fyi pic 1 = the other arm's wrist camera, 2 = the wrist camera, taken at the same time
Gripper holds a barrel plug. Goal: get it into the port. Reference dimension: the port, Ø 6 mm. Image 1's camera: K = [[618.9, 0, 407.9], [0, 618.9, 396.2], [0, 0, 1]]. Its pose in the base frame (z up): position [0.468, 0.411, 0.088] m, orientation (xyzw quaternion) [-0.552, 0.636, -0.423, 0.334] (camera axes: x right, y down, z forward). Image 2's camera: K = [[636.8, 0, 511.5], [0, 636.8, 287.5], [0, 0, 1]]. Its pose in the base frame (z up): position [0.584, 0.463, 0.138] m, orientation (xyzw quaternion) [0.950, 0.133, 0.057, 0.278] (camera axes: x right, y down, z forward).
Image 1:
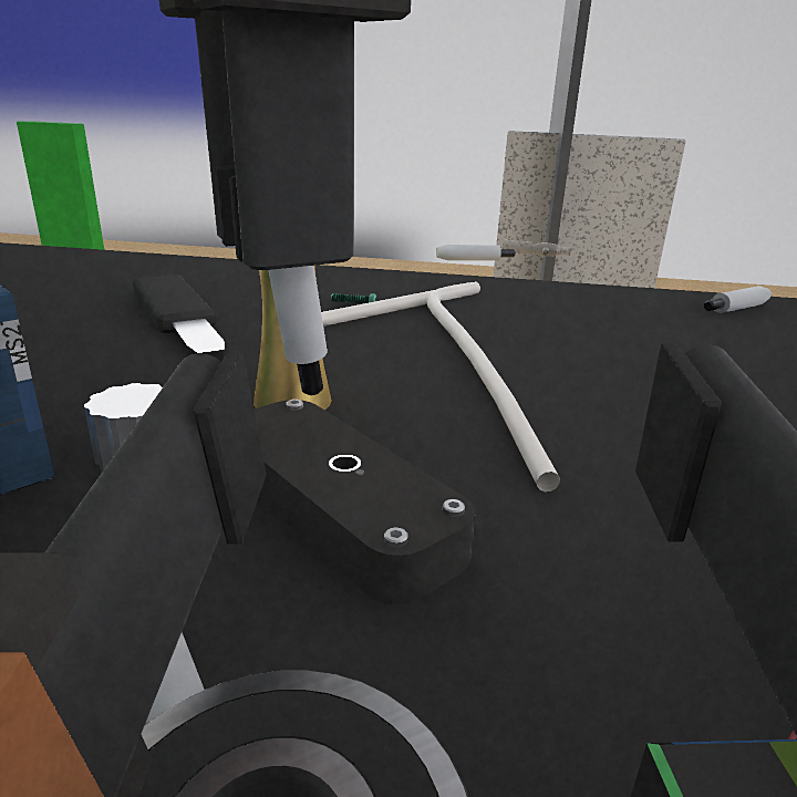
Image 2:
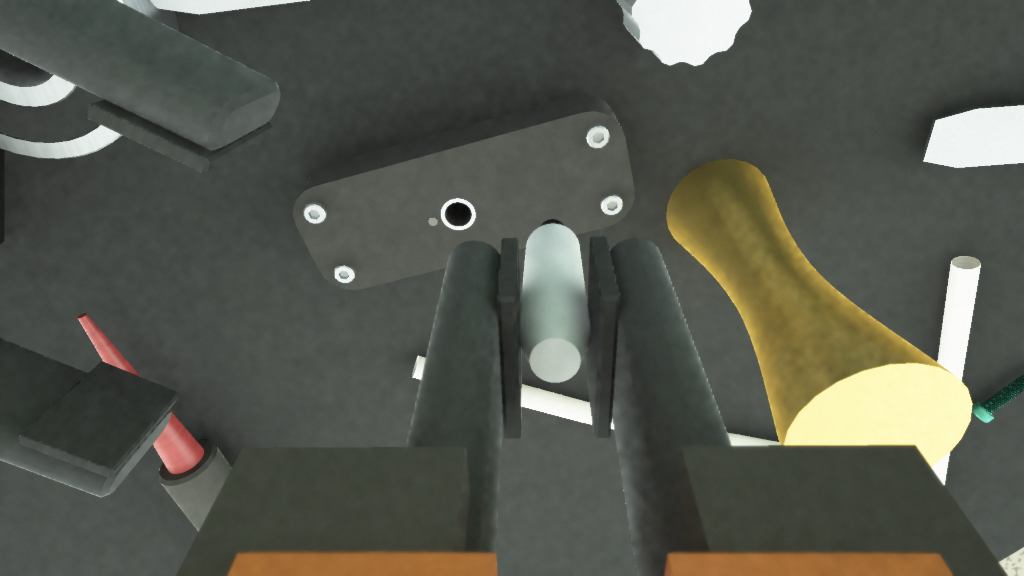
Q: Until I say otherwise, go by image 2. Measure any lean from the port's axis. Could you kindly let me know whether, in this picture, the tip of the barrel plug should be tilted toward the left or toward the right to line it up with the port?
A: The tip should be tilted toward the left.
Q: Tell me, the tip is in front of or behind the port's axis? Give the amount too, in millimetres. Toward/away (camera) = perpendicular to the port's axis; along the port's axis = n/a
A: in front, 0.4 mm
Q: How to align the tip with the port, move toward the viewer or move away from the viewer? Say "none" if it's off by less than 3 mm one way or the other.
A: none
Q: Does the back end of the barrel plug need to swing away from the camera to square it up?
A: Yes
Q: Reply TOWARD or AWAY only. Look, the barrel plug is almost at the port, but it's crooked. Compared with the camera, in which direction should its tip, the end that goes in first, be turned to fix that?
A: TOWARD
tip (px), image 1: [313, 391]
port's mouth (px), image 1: [345, 463]
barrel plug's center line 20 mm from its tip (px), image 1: [300, 320]
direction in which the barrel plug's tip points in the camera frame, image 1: [0.06, 0.84, 0.55]
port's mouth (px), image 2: [458, 214]
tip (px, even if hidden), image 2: [552, 230]
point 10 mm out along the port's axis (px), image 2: [456, 236]
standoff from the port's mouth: 10.4 mm
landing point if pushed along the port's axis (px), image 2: [548, 208]
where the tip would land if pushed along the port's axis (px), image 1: [313, 427]
